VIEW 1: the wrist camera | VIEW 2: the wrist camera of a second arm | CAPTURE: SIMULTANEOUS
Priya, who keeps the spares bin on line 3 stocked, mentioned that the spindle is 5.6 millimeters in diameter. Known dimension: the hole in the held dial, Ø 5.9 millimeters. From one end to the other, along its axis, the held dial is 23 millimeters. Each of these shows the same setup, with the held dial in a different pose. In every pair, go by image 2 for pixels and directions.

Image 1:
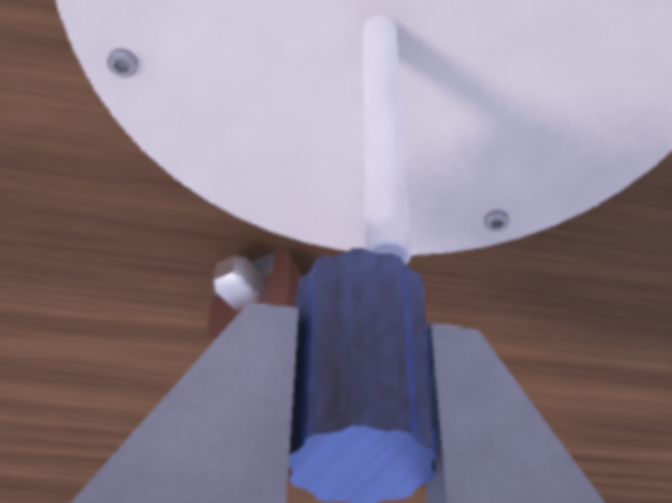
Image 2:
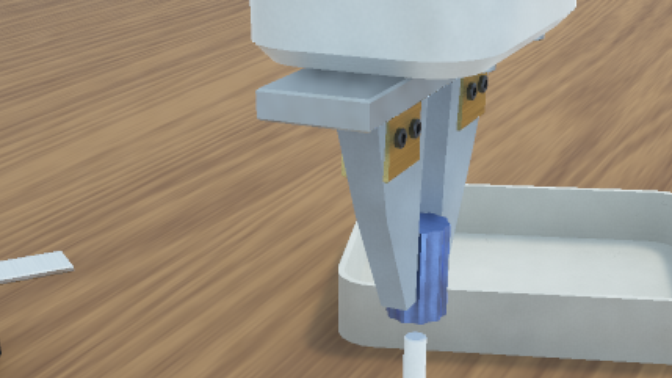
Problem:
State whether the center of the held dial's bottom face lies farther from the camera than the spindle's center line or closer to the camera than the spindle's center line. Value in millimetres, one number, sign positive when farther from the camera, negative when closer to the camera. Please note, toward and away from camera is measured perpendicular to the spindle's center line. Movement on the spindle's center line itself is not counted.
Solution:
3
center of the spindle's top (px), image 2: [415, 336]
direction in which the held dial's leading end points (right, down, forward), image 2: [0.01, 0.86, 0.50]
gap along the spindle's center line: 5 mm

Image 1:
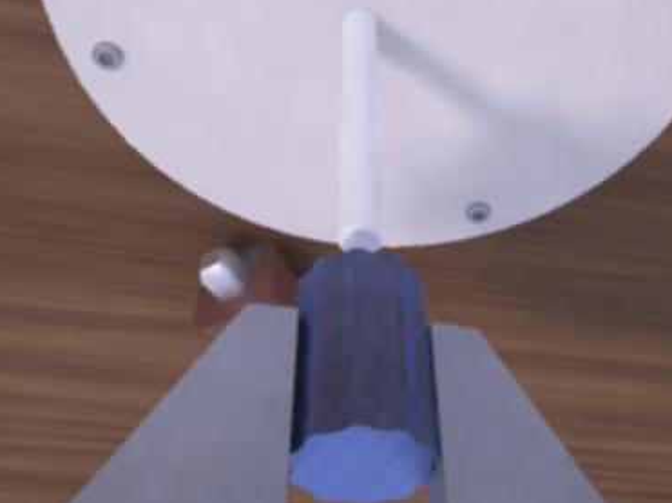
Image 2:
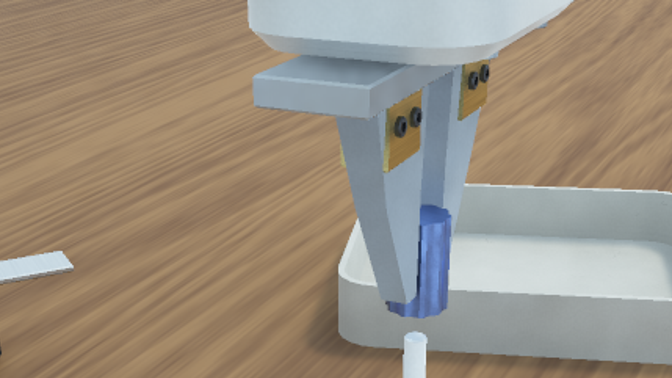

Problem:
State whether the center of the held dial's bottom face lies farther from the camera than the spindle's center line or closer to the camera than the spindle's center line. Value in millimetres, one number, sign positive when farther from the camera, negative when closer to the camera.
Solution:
0
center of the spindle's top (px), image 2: [415, 336]
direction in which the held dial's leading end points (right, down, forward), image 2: [0.01, 0.86, 0.50]
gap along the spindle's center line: 8 mm

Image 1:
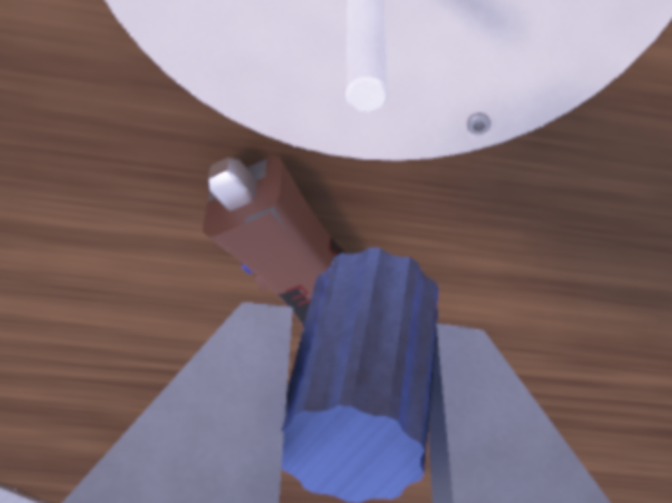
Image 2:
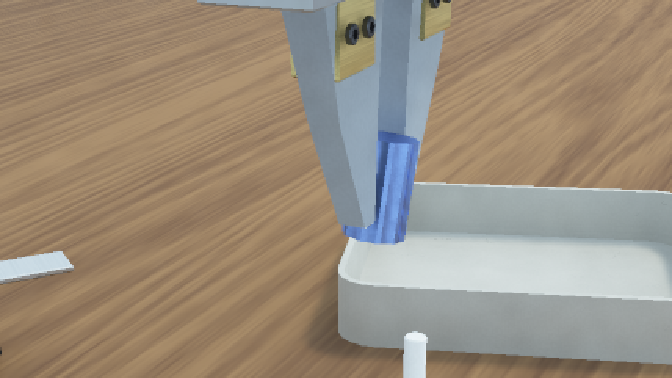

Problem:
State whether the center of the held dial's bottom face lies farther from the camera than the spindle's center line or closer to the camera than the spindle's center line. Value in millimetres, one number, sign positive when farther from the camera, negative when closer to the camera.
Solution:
1
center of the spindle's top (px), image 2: [415, 336]
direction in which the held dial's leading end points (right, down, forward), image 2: [-0.12, 0.90, 0.41]
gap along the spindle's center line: 26 mm

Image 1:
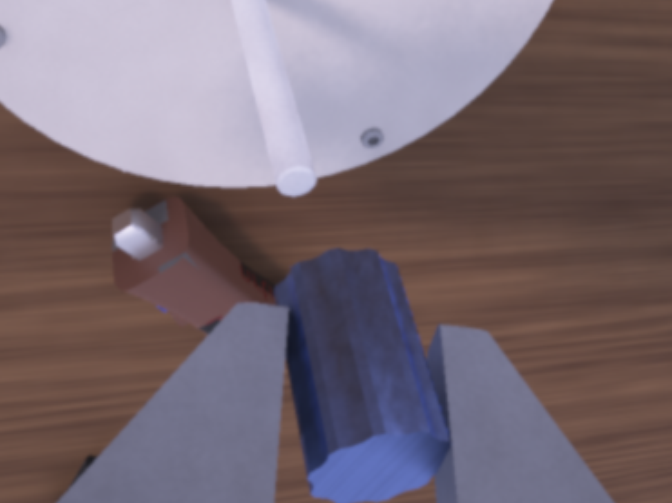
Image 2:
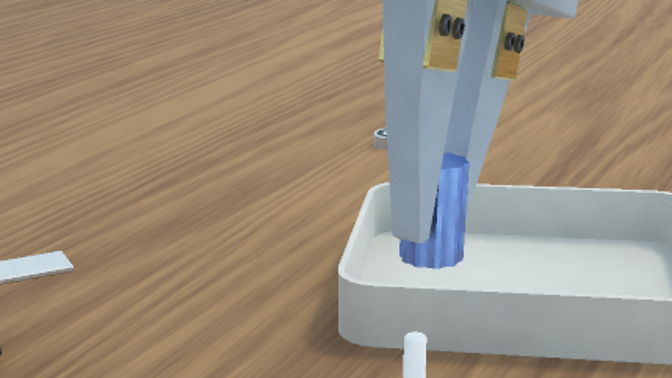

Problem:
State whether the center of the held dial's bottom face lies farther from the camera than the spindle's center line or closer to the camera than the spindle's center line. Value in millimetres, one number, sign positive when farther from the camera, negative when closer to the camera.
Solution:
-2
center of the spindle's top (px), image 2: [415, 336]
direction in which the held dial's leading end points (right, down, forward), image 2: [0.00, 0.88, 0.48]
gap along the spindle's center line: 21 mm
